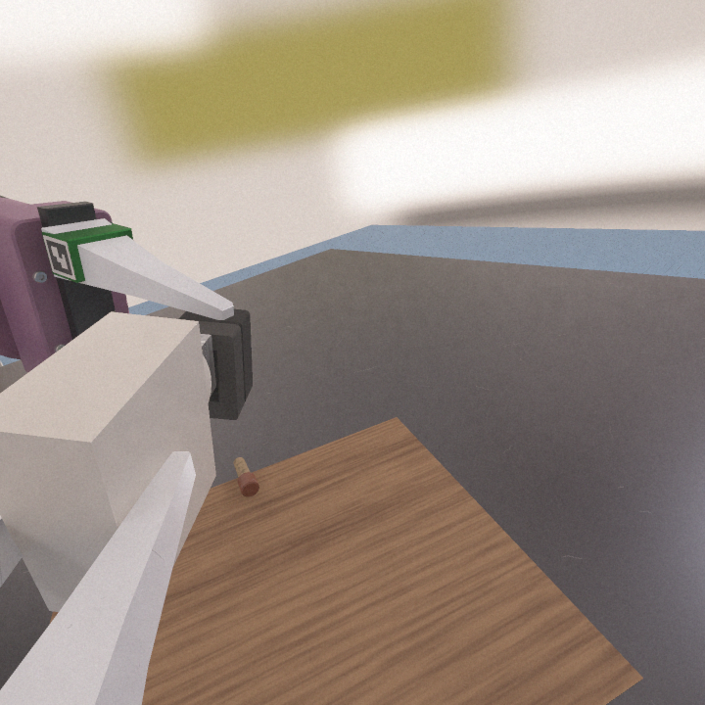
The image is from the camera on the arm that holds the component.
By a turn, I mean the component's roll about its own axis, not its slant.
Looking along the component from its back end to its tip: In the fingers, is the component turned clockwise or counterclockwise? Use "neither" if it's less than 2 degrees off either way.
Clockwise

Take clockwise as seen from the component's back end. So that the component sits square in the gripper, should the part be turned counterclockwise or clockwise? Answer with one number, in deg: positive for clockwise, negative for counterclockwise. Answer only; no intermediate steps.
-5

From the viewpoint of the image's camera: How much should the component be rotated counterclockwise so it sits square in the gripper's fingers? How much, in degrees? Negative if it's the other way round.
5
